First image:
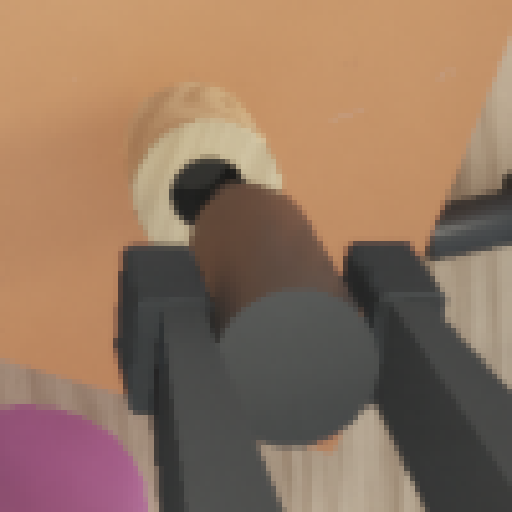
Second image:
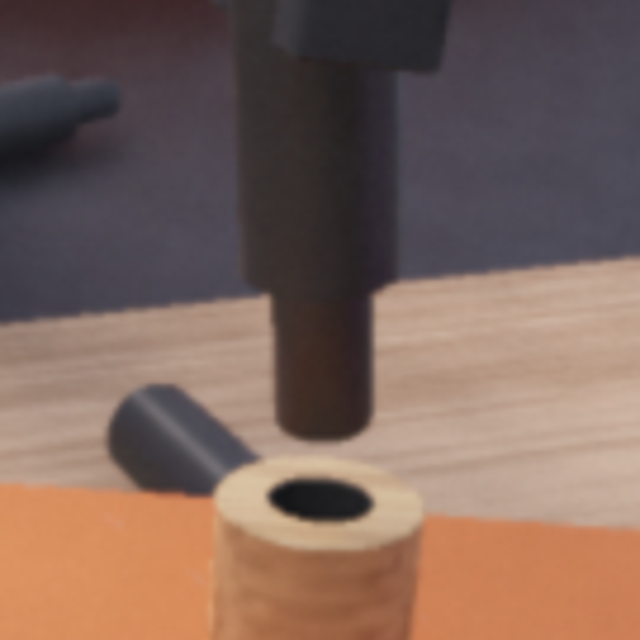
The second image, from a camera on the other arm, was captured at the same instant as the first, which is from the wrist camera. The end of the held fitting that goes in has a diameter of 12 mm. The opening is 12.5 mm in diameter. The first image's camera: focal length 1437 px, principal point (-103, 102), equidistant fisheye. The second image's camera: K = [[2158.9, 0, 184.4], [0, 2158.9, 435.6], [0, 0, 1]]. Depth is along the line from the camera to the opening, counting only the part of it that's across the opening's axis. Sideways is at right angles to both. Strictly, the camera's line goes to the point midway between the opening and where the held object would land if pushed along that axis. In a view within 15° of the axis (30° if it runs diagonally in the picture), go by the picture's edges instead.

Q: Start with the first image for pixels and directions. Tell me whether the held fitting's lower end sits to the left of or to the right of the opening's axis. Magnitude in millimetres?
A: Right, 3.3 mm
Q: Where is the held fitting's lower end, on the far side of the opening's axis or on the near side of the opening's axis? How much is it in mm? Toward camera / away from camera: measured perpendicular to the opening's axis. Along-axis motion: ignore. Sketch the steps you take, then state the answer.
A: The first image: leading end at (239, 216), opening at (208, 193)
The second image: leading end at (323, 420), opening at (320, 499)
Let g be the gap along the axis, d the offset away from the first image's camera, and s the offset to the right in the first image
s ≈ 3.3 mm
In the first image it looks 5.4 mm out along the axis: 0.35 g + 0.94 d - 0.02 s = 5.4
In the second image it looks 9.6 mm out along the axis: 0.9 g + 0.3 d + 0.31 s = 9.6
Solving: g = 8.7 mm, d = 2.6 mm
Answer: Far side, 2.6 mm
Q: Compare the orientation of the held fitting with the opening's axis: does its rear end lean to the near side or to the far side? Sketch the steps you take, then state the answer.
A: Leading end at (239, 216)
50 mm back along its center line: (272, 303)
If it were straight, that would be at (297, 344)
The difference has a component of 46.1 px to the near side
At about 6.88 px/mm, that's 46.1 / 6.88 = 6.7 mm
Its rear end leans asin(6.7 / 50) = 8° that way, so its leading end points to the far side
Answer: Near side
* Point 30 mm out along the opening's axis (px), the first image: (234, 258)
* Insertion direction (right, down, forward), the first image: [0.07, -0.26, 0.96]
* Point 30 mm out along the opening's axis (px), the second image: (339, 264)
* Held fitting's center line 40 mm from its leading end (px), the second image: (318, 107)
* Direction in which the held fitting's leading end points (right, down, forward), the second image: [0.05, 0.87, 0.50]
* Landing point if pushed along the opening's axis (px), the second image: (318, 484)
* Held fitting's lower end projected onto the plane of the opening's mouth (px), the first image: (232, 199)
